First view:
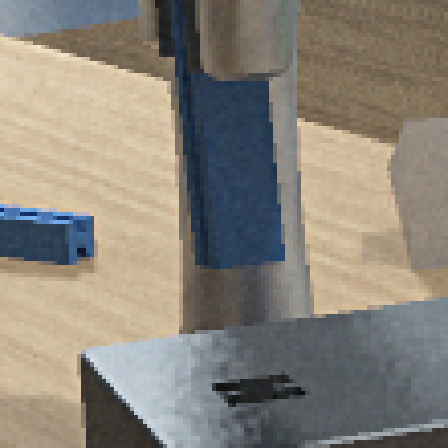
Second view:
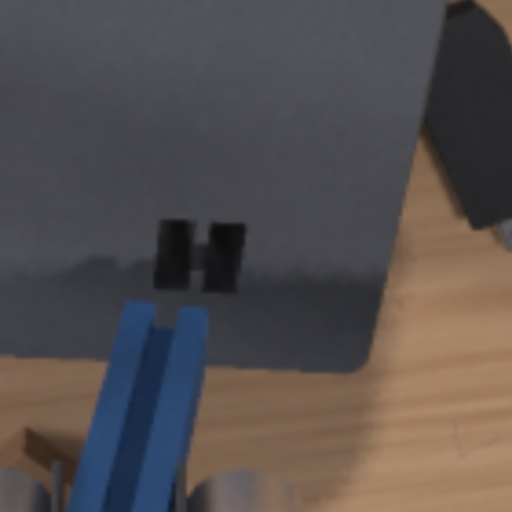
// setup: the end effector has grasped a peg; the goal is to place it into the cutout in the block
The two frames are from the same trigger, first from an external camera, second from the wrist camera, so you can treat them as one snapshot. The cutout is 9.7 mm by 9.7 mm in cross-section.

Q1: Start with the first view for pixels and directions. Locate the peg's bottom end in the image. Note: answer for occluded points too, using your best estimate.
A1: (240, 262)
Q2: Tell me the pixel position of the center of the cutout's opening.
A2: (258, 389)
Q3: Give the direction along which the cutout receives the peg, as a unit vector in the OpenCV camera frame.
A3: [0.04, 0.96, 0.28]
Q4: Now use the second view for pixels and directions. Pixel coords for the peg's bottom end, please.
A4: (166, 338)
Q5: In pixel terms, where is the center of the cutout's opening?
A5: (199, 257)
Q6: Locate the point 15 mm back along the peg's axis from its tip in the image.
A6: (143, 431)
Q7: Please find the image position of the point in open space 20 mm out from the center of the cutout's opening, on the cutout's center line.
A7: (206, 369)
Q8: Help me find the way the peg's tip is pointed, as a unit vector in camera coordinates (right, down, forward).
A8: [0.12, -0.69, 0.71]
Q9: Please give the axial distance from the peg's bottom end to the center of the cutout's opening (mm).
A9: 15.0
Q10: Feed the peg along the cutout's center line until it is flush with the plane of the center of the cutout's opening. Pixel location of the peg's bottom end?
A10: (164, 256)
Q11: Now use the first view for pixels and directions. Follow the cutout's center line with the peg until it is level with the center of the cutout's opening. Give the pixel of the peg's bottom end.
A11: (247, 381)
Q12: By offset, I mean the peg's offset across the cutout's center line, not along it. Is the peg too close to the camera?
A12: No.
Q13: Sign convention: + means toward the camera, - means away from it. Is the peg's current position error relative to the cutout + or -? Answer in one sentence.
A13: The error is -.
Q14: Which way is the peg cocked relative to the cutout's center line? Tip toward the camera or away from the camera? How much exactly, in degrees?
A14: 9° toward
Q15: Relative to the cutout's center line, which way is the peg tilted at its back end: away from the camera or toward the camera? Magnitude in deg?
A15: 9° away
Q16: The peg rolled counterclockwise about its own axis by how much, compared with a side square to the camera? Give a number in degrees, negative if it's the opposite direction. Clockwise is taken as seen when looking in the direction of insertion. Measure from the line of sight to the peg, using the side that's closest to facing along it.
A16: 18
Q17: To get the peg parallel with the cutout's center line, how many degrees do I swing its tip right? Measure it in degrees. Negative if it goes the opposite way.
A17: -2
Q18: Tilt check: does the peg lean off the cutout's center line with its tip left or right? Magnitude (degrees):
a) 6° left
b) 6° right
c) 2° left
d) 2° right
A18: d
